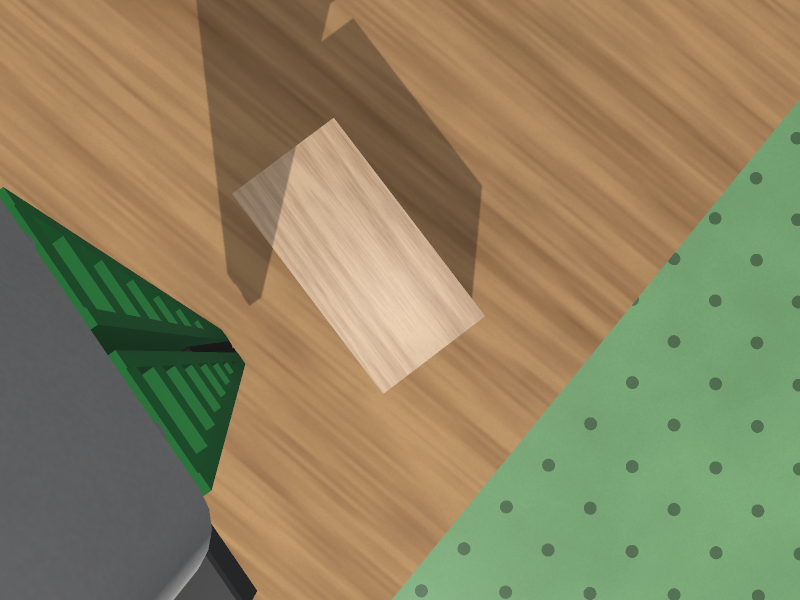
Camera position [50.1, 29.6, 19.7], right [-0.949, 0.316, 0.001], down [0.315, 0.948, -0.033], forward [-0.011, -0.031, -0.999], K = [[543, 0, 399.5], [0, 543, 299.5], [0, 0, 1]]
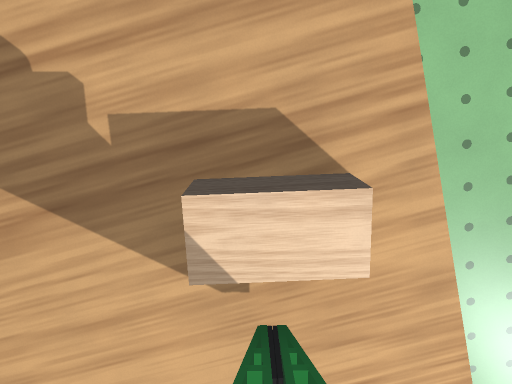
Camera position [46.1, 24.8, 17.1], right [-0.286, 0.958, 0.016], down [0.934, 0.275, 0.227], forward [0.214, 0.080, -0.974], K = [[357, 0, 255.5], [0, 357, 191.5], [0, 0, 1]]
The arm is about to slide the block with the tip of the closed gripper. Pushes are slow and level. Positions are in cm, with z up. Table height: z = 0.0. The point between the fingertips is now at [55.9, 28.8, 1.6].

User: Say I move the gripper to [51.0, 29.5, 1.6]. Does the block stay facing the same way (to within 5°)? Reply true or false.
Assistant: false
